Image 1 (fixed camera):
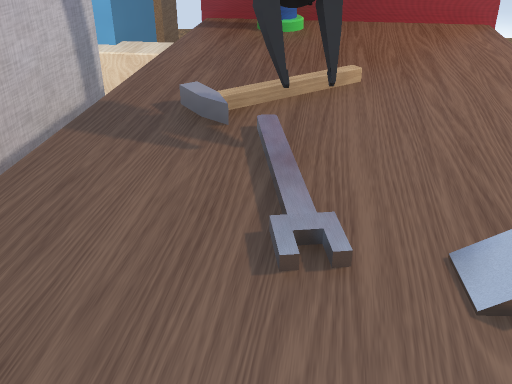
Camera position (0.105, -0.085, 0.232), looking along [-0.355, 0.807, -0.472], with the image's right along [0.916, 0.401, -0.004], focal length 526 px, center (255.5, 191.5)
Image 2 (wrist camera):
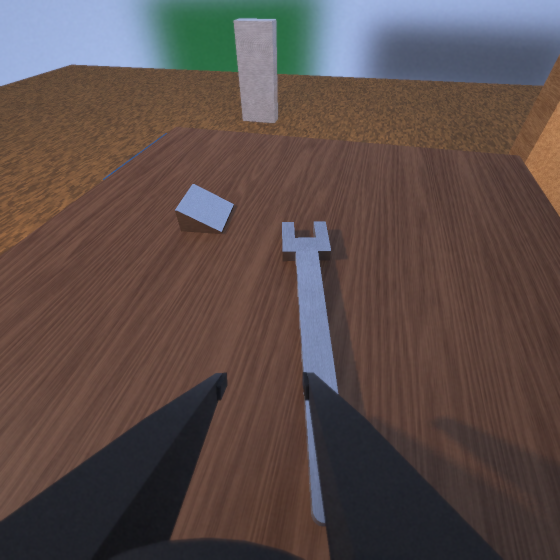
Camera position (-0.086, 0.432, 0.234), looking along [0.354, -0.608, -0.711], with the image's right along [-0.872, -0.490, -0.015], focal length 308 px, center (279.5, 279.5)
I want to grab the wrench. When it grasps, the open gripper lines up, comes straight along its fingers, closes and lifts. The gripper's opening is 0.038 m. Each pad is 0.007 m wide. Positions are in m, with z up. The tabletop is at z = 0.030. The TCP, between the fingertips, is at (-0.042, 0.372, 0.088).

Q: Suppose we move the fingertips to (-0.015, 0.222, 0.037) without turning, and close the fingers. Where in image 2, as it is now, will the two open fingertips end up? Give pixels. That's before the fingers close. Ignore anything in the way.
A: (306, 262) and (346, 262)

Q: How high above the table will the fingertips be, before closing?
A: 0.007 m

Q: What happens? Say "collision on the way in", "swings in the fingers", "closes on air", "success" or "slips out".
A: collision on the way in

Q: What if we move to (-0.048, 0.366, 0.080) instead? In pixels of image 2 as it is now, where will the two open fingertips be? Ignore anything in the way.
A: (246, 382) and (318, 382)

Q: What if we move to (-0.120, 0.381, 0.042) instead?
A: (355, 506) and (431, 506)

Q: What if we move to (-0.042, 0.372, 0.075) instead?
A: (230, 390) and (301, 390)

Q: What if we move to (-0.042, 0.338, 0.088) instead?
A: (262, 330) and (329, 329)

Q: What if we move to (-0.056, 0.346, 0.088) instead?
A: (277, 350) and (348, 349)

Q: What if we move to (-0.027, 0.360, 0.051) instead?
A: (228, 379) and (288, 379)

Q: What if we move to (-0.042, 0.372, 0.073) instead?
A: (231, 392) and (301, 391)

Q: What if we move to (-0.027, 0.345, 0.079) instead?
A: (236, 337) and (300, 336)
